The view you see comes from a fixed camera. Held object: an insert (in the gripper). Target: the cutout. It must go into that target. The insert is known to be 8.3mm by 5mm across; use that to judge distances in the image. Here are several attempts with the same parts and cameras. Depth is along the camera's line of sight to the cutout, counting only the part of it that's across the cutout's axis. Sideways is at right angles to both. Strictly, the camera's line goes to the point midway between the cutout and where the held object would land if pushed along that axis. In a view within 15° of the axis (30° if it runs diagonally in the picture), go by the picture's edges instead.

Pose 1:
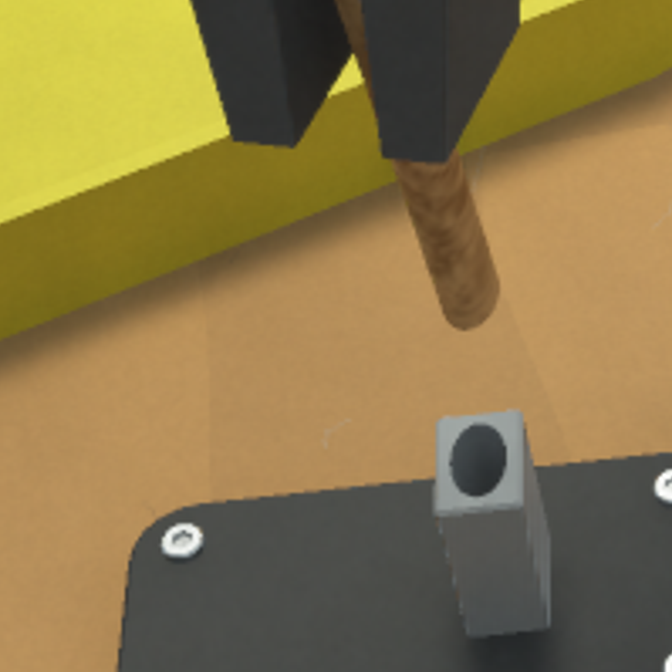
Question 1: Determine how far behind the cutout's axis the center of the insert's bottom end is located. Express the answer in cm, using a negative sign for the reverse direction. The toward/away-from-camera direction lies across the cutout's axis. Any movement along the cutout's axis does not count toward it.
-0.28

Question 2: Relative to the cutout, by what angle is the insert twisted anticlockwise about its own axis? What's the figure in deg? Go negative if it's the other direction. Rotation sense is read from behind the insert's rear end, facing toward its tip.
-3

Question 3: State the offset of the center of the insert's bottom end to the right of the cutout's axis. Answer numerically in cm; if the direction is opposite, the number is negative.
0.27

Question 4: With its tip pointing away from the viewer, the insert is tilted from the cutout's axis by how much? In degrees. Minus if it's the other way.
-4

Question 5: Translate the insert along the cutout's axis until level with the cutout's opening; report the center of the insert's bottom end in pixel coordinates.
(512, 475)

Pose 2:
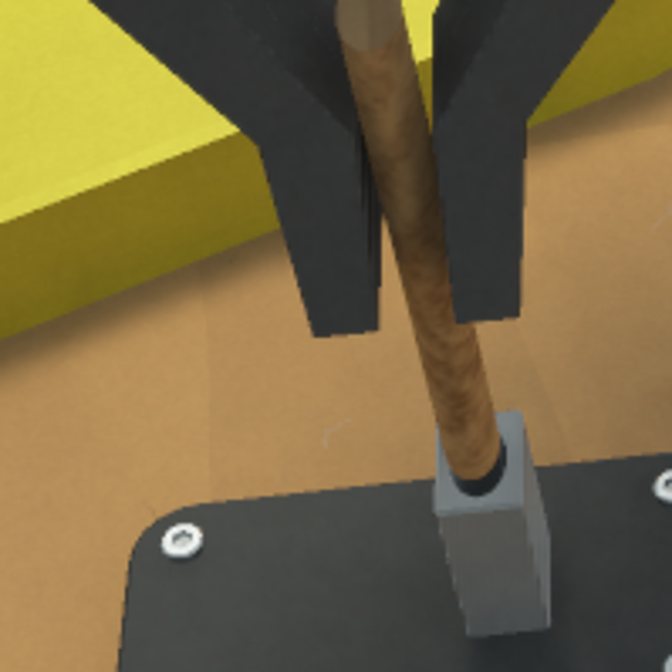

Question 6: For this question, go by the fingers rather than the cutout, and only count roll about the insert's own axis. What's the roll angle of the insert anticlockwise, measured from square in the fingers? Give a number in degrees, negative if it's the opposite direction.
0

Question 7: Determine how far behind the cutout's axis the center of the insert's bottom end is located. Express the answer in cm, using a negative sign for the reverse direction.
-0.52

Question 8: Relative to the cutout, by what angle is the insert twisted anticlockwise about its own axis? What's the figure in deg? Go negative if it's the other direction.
3

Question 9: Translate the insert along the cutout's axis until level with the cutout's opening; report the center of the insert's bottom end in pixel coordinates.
(486, 504)

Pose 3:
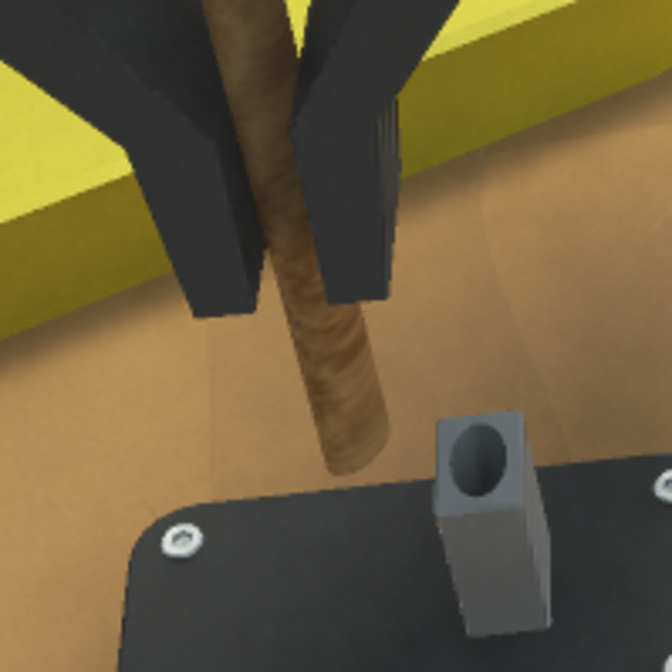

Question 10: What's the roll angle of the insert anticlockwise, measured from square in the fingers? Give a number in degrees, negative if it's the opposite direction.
-26

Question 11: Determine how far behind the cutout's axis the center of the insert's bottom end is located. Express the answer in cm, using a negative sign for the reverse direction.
0.50

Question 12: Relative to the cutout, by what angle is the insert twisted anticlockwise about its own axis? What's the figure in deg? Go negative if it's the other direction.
-26

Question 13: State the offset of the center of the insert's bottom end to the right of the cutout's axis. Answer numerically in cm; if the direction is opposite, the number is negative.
-1.01

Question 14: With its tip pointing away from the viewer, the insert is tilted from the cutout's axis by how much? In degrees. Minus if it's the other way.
-9

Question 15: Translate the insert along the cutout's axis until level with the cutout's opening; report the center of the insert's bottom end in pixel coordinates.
(359, 449)

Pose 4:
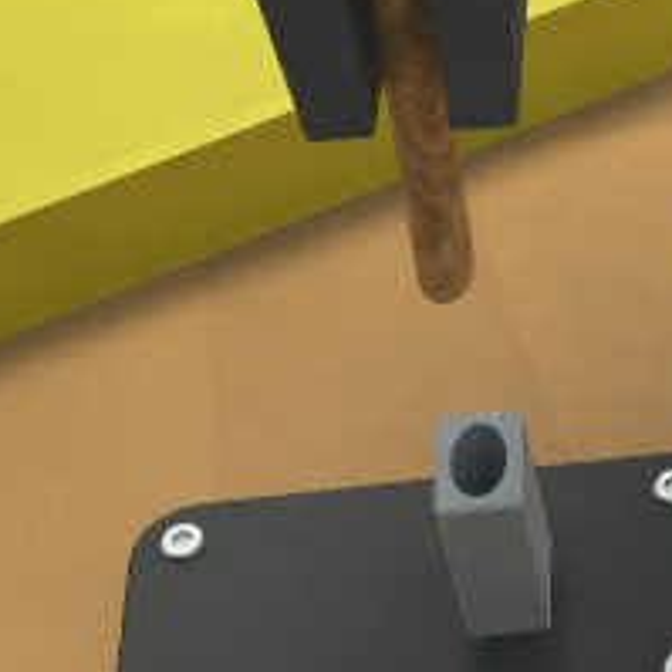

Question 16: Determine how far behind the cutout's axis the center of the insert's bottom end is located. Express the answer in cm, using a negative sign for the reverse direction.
0.15

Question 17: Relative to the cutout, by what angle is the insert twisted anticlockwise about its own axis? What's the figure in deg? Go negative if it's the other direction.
-2

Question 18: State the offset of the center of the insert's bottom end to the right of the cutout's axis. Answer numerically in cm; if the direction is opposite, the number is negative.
0.12

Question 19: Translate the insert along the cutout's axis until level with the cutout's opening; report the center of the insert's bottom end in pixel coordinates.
(488, 444)

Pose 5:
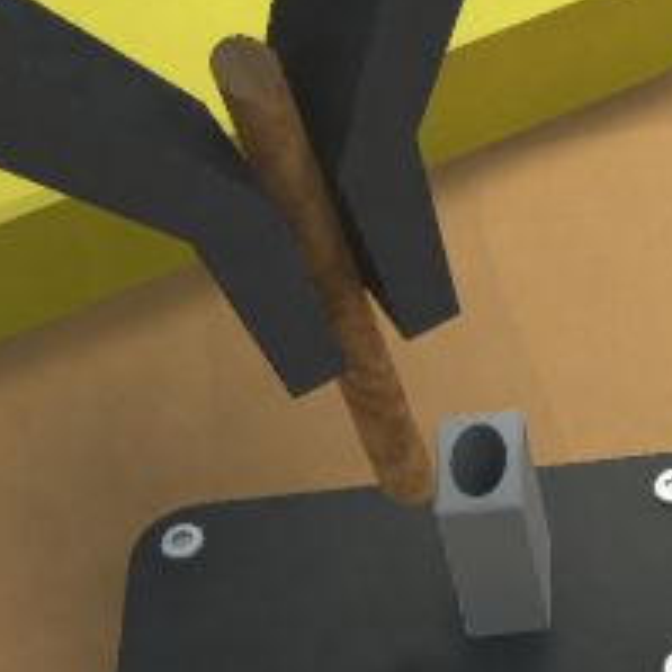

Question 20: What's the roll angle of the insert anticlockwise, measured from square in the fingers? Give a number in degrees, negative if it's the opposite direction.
0

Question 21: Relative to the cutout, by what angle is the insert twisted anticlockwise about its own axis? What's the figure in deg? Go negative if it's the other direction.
26

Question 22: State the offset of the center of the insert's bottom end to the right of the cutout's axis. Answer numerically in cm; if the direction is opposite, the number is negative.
-0.67

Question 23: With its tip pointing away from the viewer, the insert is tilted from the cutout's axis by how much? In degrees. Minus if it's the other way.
-1

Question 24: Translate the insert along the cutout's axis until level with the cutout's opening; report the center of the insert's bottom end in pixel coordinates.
(405, 475)

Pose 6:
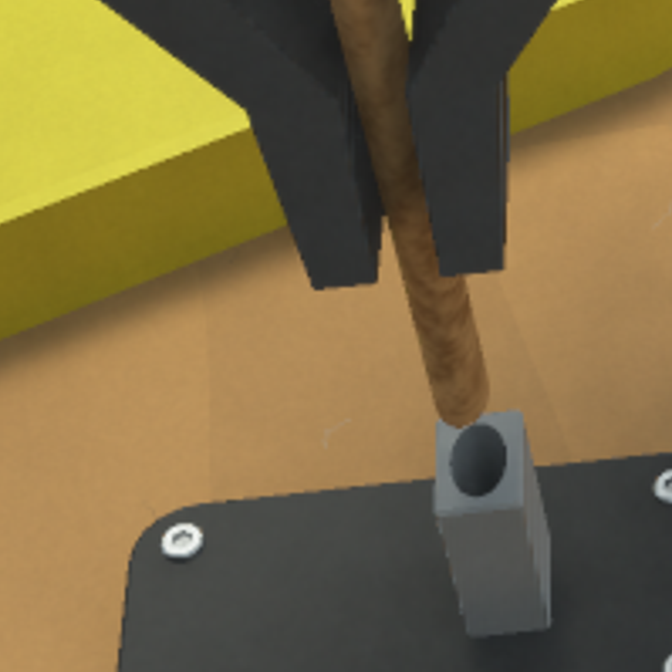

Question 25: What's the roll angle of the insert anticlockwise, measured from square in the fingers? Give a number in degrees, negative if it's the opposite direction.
0

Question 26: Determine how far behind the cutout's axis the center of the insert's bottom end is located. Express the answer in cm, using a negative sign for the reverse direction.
0.00

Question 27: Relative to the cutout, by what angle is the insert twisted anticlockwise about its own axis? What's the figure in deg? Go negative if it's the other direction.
0

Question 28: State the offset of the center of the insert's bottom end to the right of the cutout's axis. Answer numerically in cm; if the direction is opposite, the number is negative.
0.00

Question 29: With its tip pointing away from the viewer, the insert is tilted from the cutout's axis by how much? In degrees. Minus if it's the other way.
0

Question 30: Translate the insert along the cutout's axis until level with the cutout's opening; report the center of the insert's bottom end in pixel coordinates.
(478, 459)

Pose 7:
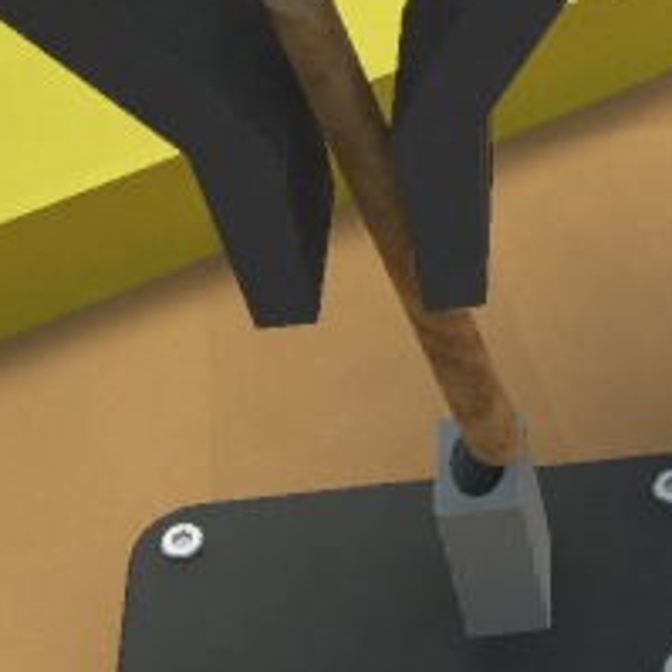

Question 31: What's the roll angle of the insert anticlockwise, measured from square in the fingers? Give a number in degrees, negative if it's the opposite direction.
27

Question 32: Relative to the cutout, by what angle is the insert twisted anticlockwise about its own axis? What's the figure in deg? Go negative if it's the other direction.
27

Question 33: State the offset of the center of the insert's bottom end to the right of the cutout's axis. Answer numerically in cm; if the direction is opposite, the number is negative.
0.18

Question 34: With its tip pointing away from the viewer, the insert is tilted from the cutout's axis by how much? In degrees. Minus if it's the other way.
-8

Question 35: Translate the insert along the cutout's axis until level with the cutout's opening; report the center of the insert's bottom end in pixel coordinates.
(498, 457)

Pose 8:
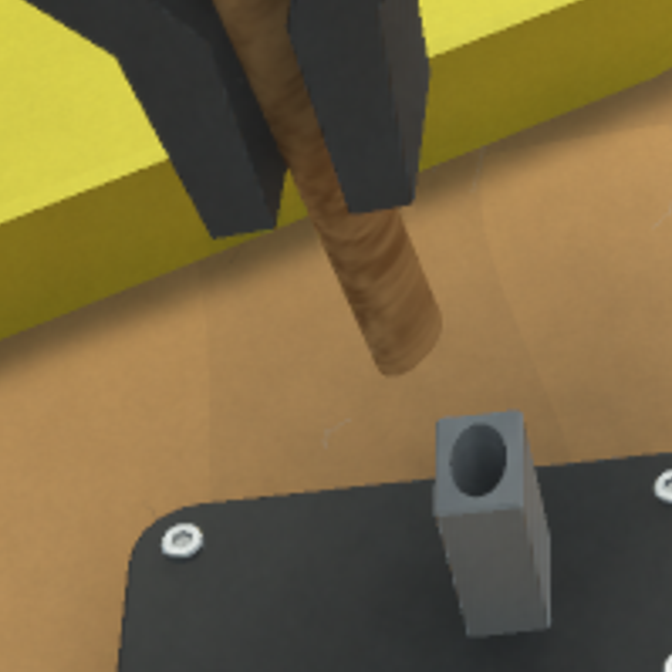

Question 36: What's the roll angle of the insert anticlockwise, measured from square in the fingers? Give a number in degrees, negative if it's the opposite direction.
-28

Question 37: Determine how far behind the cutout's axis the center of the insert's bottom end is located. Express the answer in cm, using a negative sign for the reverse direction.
0.16

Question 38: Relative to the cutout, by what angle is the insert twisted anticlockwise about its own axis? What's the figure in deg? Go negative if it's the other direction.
-28

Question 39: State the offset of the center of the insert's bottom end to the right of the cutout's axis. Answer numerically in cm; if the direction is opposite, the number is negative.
-0.33

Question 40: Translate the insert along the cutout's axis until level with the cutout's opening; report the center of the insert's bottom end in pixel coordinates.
(439, 456)
